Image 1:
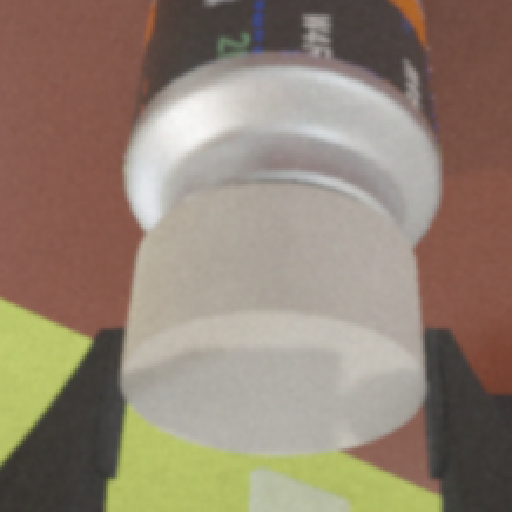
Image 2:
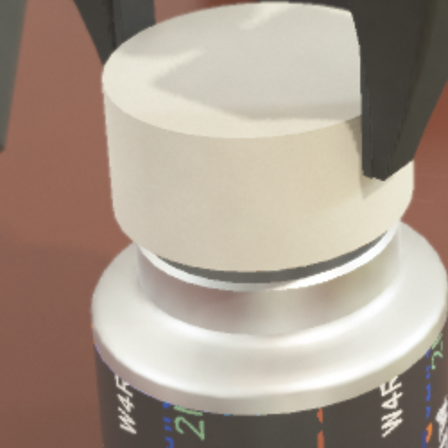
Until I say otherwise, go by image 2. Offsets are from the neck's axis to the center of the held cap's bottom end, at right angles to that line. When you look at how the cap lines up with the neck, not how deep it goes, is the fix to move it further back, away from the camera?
Yes
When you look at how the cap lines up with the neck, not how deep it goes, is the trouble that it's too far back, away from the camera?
No
